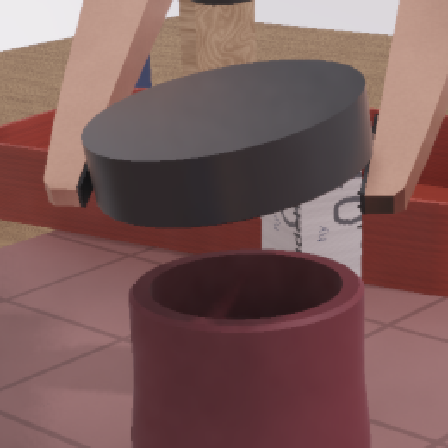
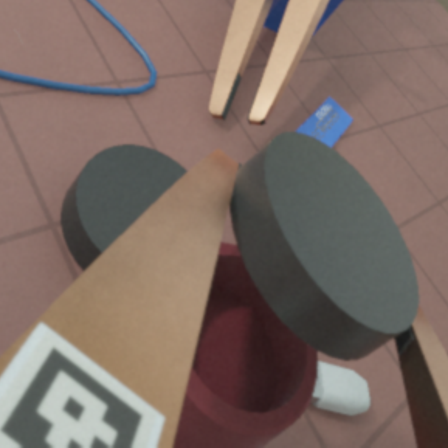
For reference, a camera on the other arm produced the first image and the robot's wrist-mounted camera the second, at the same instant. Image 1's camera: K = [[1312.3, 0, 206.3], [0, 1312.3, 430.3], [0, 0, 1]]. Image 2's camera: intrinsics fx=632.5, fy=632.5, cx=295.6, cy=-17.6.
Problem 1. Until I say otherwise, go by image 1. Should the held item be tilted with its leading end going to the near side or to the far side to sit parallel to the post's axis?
Near side
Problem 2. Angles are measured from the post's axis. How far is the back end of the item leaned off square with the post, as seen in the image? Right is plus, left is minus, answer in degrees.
-9°
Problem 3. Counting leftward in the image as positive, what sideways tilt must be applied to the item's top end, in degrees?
-9°
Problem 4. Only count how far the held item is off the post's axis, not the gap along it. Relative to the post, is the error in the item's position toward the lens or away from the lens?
Toward the lens
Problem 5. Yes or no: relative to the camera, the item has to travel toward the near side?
No
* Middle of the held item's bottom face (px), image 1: (234, 170)
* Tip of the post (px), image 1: (245, 284)
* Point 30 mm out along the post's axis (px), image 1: (241, 144)
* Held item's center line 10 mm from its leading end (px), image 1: (224, 122)
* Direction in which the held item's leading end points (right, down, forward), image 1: [0.19, 0.85, 0.50]
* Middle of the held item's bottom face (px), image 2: (308, 249)
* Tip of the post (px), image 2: (244, 326)
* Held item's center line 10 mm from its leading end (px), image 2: (335, 228)
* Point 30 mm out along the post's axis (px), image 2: (309, 266)
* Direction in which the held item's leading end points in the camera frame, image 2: [-0.69, 0.66, 0.29]
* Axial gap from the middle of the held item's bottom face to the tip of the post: 26.7 mm
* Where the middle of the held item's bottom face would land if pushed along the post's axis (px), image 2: (253, 302)
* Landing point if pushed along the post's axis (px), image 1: (238, 297)
